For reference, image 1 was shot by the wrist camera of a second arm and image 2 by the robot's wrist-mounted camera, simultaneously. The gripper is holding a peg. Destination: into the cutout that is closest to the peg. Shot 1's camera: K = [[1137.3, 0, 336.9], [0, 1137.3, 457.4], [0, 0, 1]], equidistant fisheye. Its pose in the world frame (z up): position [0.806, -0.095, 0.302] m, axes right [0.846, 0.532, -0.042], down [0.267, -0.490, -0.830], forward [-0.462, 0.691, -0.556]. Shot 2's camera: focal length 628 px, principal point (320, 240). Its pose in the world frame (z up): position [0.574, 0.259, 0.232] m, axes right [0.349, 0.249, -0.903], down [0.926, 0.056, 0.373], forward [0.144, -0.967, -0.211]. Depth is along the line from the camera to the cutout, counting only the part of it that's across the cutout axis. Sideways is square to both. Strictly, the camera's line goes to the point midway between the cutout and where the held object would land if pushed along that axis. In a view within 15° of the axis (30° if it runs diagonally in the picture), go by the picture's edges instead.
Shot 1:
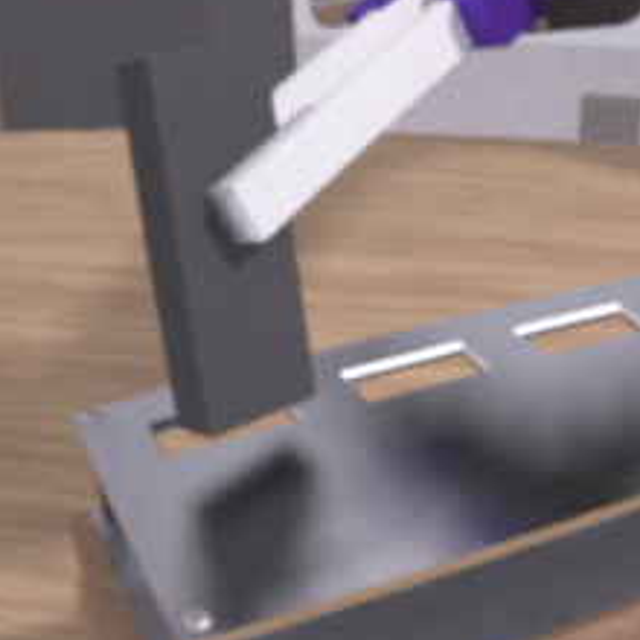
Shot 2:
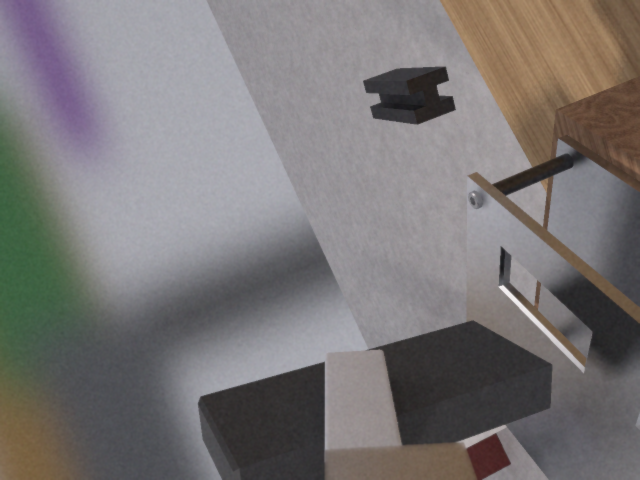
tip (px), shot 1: (249, 415)
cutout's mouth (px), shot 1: (225, 421)
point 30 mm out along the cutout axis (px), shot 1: (214, 320)
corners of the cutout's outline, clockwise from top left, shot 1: (151, 424), (278, 391), (300, 418), (168, 454)
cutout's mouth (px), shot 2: (540, 306)
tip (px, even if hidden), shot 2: (512, 360)
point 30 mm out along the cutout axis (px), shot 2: (450, 349)
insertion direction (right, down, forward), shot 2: [0.90, -0.37, 0.21]
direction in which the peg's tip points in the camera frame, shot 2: [0.91, -0.18, 0.38]
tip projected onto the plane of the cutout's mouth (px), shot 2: (540, 346)
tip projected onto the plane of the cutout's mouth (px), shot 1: (252, 449)

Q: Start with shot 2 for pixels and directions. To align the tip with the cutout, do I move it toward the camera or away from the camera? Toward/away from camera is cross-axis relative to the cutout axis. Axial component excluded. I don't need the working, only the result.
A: toward

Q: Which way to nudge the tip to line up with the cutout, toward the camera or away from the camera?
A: toward

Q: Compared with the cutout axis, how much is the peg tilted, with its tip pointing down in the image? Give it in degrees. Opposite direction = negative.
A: 7

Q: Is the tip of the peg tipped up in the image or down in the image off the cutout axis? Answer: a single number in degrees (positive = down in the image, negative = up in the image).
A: 7

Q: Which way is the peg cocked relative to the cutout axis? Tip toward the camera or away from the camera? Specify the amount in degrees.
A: away, 13°

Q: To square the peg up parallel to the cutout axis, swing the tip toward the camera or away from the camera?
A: toward

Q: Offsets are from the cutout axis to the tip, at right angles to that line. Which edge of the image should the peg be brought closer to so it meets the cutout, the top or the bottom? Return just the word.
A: top

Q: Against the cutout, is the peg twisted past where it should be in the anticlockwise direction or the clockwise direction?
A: anticlockwise

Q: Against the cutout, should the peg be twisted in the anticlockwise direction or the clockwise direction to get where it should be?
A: clockwise
